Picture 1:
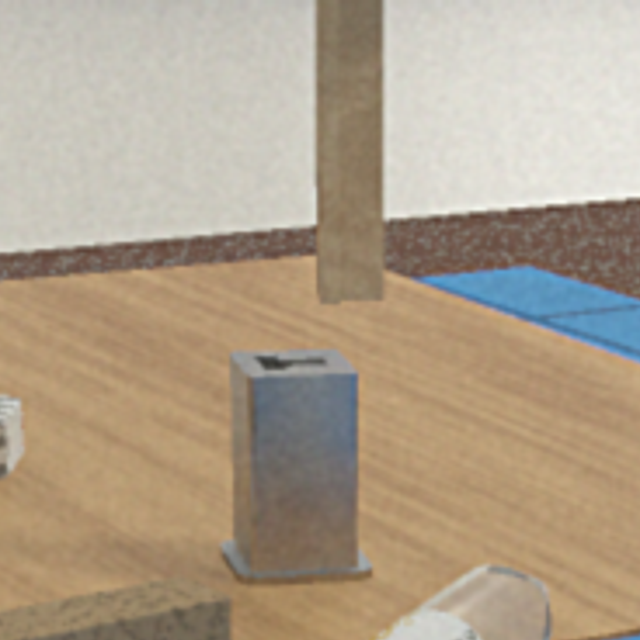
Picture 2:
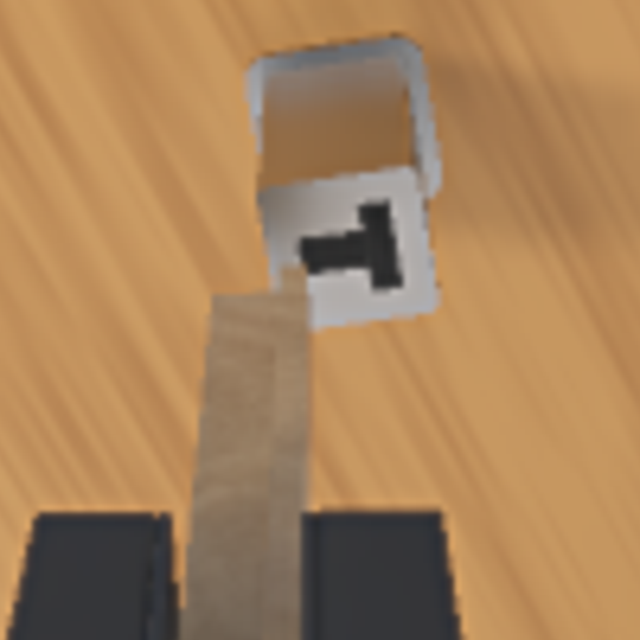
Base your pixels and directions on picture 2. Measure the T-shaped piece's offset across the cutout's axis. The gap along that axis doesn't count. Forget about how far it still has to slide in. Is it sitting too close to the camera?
No
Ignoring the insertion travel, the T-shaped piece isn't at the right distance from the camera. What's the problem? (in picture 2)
It's too far from the camera.
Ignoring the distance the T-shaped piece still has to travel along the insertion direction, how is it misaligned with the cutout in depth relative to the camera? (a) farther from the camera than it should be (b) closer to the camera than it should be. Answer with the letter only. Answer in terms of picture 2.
a
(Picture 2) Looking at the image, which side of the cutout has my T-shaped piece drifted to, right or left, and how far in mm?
Left, 8.5 mm
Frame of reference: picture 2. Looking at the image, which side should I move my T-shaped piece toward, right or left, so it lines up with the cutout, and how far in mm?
Right, 8.5 mm
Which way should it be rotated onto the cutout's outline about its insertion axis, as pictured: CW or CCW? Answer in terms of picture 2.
CCW
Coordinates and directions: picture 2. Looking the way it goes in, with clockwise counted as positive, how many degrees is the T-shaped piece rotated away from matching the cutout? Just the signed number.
+8
